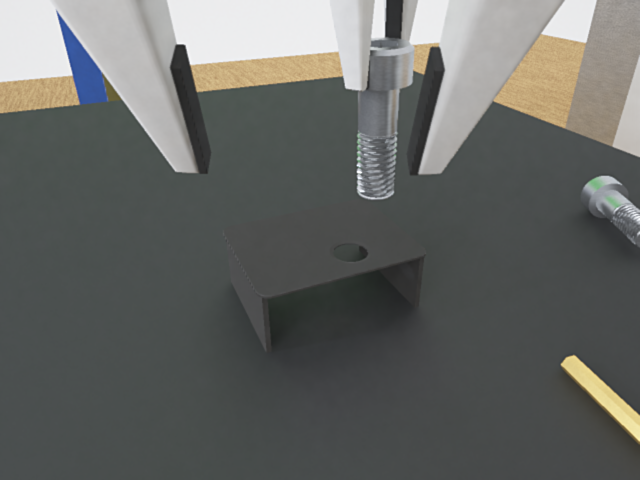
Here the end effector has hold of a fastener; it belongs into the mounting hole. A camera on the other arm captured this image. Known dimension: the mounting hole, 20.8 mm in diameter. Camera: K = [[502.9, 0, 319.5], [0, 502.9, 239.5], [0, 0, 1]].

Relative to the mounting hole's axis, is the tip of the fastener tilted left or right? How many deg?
right, 1.0 degrees

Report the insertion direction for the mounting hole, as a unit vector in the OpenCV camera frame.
[0.01, 0.86, 0.51]

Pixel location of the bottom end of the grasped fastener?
(375, 192)

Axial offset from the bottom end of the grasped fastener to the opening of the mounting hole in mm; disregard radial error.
42 mm

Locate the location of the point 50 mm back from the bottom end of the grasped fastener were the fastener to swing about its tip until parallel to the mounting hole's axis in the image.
(380, 98)

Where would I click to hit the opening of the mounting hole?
(350, 251)

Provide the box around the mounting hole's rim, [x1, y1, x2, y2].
[332, 242, 368, 260]

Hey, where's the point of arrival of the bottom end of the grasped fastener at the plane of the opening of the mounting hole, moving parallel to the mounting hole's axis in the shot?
(372, 258)

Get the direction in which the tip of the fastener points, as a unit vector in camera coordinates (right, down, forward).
[0.03, 0.84, 0.54]

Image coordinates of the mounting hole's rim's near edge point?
(349, 260)

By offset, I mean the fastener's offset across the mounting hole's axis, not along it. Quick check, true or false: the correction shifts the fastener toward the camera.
False

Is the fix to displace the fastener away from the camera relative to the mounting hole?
Yes

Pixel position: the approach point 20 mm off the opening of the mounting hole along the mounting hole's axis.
(351, 221)
